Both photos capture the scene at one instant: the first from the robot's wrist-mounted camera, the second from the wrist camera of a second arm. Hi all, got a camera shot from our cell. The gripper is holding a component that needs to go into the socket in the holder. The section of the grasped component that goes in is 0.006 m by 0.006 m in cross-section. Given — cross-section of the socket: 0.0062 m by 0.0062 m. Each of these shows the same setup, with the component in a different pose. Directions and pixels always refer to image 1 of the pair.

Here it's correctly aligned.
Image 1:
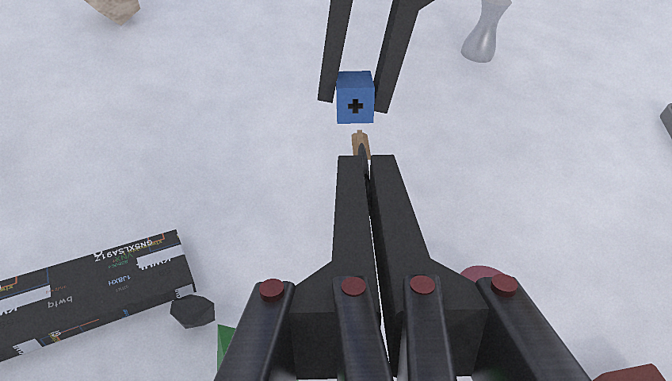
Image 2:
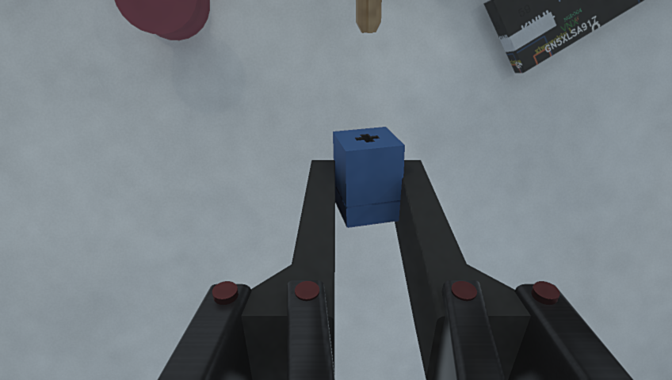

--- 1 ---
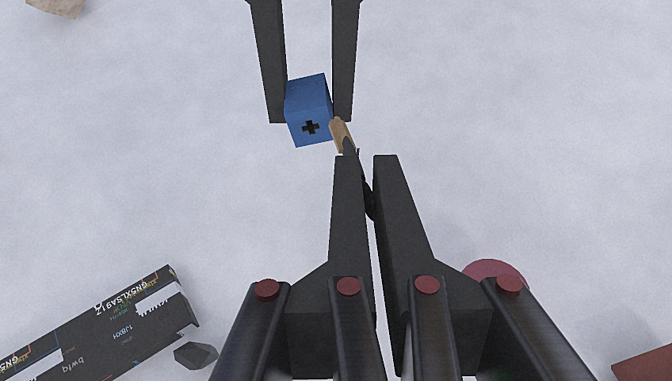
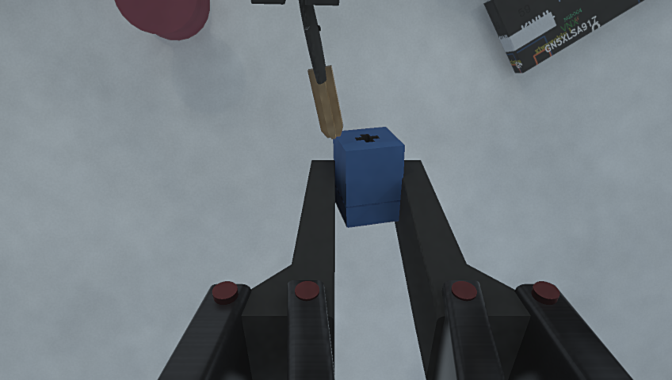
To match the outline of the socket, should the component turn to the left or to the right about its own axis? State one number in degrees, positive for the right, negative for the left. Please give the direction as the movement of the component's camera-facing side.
-16.3

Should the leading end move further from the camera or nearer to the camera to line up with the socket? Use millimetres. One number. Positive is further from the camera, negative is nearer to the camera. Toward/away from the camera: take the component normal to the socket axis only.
4

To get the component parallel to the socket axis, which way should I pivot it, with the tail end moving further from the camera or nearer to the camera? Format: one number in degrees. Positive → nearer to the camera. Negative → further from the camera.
-1.8

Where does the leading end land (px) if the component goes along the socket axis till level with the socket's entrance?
(334, 116)

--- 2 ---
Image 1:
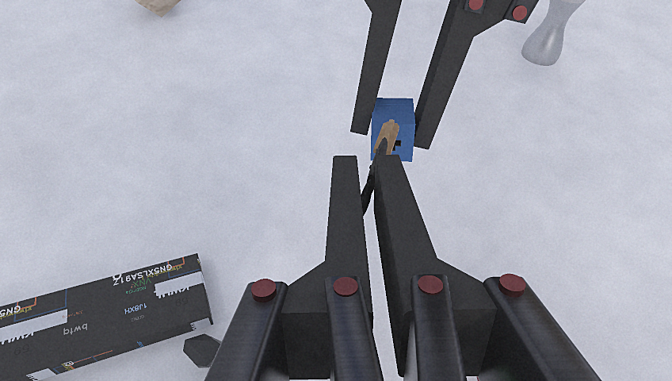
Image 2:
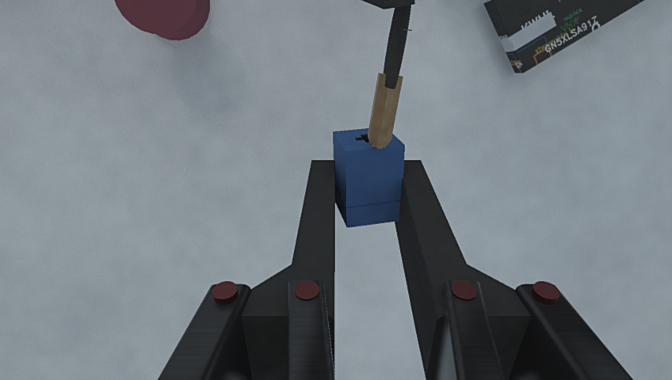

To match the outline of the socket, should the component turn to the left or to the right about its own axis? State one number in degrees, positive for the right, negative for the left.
-3.9

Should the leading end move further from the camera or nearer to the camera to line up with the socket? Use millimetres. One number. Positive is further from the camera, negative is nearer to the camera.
9

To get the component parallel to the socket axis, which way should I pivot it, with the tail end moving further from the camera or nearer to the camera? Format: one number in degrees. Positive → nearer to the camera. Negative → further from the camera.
4.3

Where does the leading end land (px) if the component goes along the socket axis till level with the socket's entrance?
(392, 123)

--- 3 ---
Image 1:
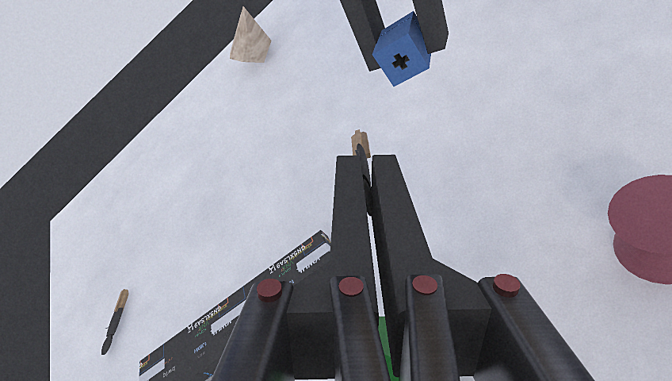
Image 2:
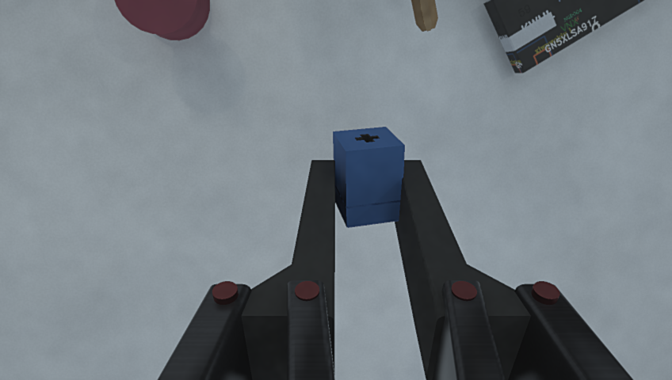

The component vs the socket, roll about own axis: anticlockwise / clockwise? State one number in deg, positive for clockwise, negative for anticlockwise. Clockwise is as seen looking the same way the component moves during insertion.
17.5

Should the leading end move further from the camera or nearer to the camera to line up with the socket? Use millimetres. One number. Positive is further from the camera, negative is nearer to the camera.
-19

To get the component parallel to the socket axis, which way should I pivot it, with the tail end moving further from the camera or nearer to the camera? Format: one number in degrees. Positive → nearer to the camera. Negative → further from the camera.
-12.3

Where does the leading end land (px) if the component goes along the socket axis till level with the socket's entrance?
(370, 97)

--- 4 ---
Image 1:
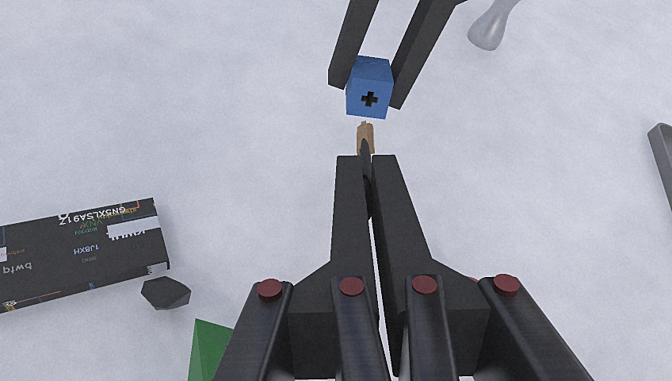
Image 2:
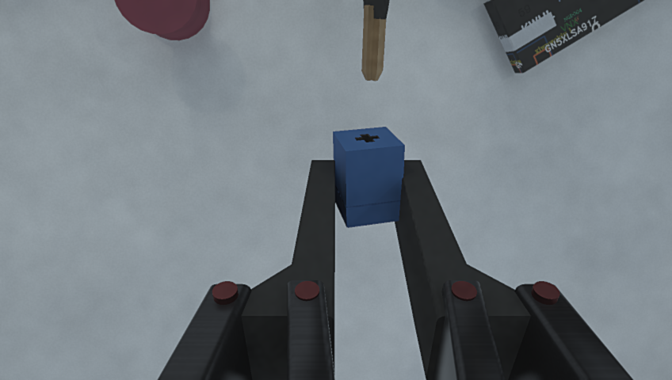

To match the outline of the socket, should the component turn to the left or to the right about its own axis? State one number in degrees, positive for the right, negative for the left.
22.2

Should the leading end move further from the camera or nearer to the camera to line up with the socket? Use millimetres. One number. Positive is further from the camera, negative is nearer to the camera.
-2

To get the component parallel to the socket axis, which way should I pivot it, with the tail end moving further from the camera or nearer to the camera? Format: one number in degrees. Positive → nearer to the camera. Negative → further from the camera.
-0.5

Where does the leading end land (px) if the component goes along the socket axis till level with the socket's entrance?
(363, 105)
